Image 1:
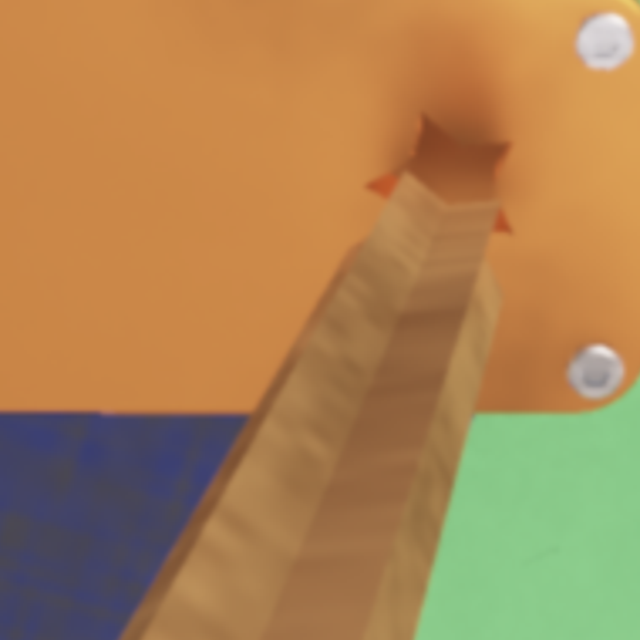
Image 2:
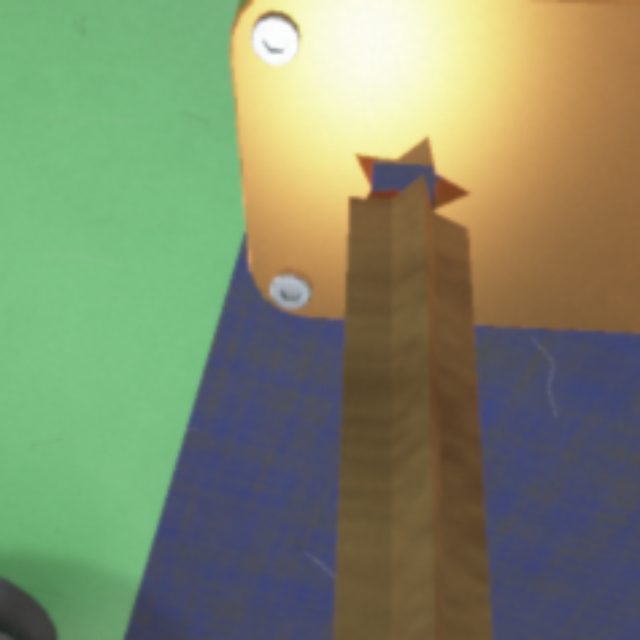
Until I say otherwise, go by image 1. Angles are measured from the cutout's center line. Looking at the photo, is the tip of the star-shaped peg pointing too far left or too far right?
It's pointing too far right.
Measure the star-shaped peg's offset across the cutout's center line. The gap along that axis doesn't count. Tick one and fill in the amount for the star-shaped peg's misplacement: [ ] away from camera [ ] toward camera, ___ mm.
Away from camera, 1.8 mm
